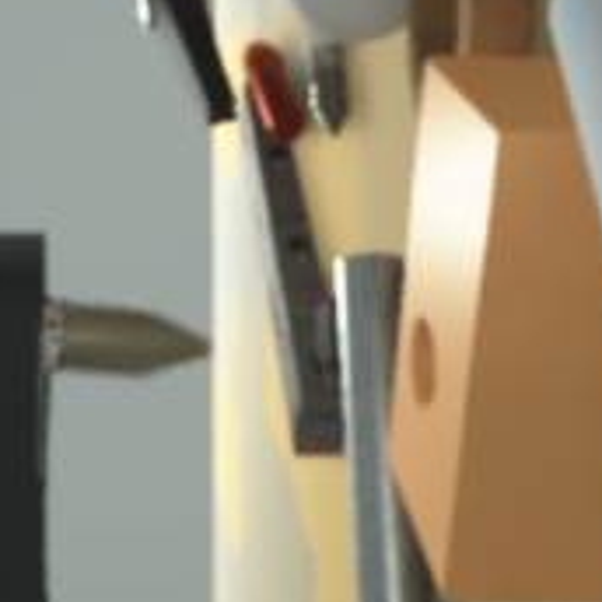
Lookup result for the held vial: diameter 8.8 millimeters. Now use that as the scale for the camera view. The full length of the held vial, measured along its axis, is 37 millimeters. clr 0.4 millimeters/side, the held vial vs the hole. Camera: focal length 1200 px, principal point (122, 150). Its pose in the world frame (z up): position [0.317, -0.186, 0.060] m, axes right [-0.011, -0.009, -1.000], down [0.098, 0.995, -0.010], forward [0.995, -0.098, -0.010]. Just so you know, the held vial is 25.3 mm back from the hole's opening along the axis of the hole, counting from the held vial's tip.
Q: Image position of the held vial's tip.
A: (212, 348)
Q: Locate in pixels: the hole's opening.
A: (422, 363)
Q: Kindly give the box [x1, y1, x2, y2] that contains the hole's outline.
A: [412, 323, 433, 403]
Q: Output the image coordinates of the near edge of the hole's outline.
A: (433, 363)
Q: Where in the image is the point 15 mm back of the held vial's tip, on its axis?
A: (90, 338)
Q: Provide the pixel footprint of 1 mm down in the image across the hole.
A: 8.4
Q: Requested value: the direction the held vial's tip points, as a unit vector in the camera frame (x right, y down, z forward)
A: [0.99, 0.10, 0.07]
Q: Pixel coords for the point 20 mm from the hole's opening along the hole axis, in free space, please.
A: (257, 362)
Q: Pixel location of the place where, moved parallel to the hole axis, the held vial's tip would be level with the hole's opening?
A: (417, 350)
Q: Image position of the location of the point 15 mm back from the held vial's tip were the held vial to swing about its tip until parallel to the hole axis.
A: (90, 347)
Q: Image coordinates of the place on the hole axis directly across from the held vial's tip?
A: (213, 361)
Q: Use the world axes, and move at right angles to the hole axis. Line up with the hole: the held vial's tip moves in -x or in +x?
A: -x
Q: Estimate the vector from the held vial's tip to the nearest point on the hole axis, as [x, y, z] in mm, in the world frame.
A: [-2.5, 1.4, 0.0]
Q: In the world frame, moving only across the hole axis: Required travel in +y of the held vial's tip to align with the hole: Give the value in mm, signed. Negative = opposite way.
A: 1.4
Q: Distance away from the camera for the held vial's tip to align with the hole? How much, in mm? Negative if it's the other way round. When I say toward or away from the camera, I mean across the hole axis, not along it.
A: -2.4
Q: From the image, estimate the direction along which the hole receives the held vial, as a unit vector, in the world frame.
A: [0.00, 0.00, -1.00]
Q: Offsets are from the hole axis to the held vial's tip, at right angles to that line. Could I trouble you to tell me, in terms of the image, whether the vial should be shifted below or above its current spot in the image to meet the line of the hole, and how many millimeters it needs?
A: Below, 1.5 mm
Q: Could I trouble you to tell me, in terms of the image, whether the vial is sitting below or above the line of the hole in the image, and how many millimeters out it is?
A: Above, 1.5 mm
